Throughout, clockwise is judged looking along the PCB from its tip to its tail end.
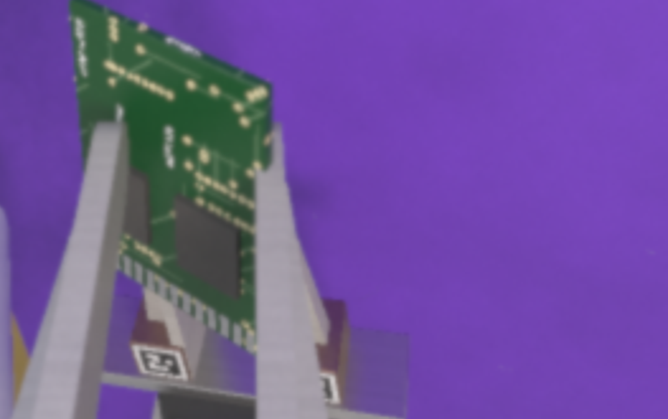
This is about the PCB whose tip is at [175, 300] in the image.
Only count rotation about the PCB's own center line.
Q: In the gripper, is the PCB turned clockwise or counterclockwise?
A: Counterclockwise
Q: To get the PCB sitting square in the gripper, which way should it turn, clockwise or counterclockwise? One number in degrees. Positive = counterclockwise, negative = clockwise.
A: -31.8
